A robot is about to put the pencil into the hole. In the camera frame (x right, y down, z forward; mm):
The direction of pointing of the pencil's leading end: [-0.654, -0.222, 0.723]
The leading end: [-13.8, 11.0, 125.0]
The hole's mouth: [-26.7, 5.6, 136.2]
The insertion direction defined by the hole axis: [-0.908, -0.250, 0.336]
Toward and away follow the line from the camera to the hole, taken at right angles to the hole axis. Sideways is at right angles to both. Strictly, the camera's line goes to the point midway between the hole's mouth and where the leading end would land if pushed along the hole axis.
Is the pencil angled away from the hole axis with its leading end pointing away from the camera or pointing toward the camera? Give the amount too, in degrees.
Away, 26 degrees

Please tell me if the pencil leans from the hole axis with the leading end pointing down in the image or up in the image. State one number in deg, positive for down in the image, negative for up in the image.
-5

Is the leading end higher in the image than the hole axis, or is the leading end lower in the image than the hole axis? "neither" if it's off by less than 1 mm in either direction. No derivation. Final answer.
Lower

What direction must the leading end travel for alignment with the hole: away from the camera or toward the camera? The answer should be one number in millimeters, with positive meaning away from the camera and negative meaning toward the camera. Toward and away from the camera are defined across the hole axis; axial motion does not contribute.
+6
